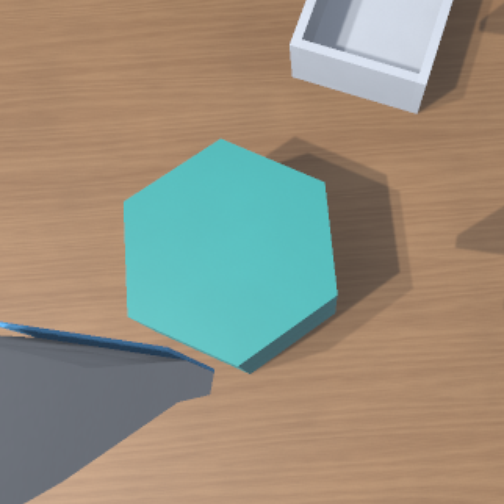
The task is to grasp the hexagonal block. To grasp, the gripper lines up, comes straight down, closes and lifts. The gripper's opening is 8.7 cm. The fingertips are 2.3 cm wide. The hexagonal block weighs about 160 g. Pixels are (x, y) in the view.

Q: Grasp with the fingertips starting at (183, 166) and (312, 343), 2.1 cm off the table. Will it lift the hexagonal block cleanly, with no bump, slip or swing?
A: Yes
